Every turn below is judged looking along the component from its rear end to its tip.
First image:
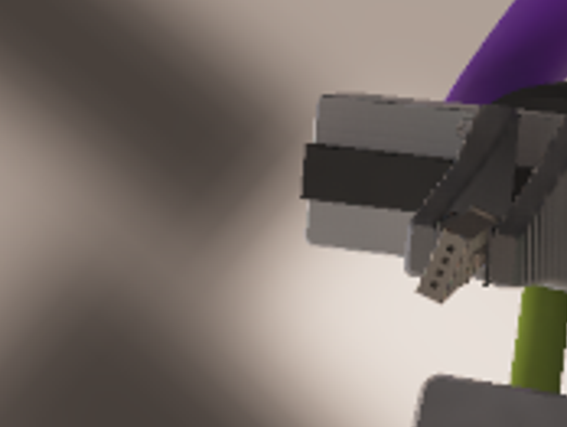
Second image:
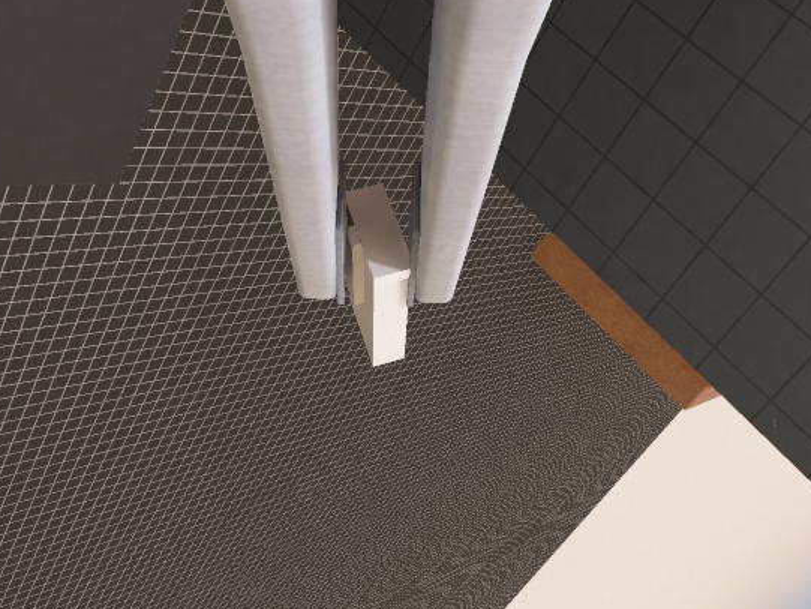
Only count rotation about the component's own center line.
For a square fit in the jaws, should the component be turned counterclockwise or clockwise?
Clockwise

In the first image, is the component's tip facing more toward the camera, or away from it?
Toward
